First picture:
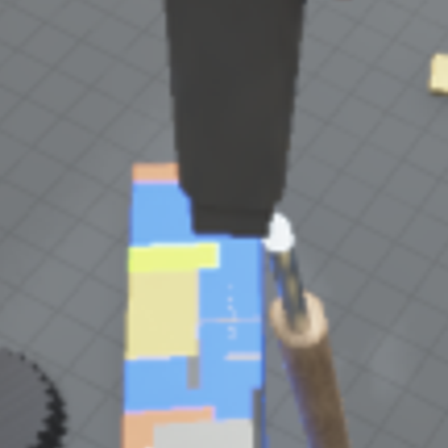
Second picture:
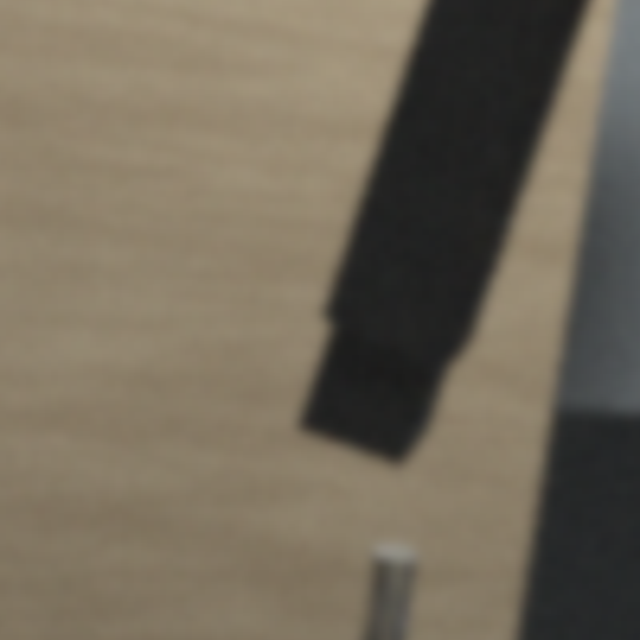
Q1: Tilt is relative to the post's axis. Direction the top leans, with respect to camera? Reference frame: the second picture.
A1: Toward the camera.

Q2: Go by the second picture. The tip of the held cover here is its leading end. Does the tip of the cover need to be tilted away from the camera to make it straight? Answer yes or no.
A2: no

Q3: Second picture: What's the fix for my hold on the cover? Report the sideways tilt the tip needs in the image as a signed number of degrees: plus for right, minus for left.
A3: 9.9°

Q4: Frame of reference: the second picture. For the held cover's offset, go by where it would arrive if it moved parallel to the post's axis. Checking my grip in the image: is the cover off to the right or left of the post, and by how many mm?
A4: Left, 4.6 mm

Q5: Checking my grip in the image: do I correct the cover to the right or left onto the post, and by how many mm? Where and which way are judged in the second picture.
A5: Right, 4.6 mm
